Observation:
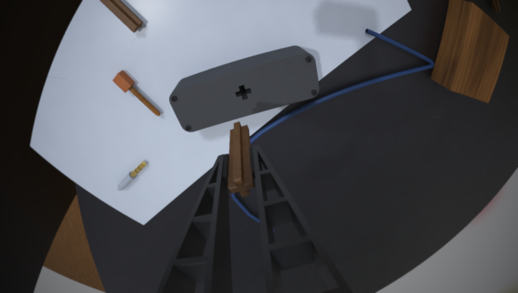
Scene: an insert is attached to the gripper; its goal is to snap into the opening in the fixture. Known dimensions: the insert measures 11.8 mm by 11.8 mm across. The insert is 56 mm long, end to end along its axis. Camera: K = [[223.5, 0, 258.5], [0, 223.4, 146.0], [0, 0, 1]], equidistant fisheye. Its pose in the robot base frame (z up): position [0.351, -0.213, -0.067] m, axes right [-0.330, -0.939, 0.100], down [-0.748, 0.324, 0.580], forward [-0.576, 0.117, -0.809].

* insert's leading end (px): (239,129)
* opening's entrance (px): (243,92)
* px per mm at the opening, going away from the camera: 1.2
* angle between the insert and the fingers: 0.0 degrees
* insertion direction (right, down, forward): [-0.10, -0.58, 0.81]
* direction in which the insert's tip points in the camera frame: [-0.09, -0.55, 0.83]
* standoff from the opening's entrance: 37.2 mm
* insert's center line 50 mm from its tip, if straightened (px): (242,183)
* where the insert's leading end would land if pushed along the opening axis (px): (238,105)
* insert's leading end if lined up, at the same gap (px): (245,114)
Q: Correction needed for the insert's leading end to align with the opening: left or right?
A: right
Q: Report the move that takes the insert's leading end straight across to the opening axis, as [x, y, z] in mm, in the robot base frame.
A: [8.9, -7.7, 0.0]
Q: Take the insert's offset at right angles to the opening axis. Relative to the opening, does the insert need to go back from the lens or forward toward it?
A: Forward toward the lens, 10.8 mm.
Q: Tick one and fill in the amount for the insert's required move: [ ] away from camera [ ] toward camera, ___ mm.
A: Toward camera, 10.8 mm
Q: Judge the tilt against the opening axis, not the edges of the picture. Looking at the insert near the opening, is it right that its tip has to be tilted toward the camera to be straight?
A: Yes
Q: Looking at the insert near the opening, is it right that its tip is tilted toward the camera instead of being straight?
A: No
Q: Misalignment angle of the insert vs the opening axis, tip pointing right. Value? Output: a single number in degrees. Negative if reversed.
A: 0.6
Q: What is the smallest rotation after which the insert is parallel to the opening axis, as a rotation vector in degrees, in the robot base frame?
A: [0, -2, 0]
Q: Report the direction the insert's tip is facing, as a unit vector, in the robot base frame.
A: [-0.04, 0.00, -1.00]
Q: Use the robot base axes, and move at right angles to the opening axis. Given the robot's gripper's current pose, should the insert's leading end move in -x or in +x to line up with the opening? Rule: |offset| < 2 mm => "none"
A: +x
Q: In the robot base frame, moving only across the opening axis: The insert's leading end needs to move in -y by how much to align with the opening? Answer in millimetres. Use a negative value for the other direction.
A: 7.7
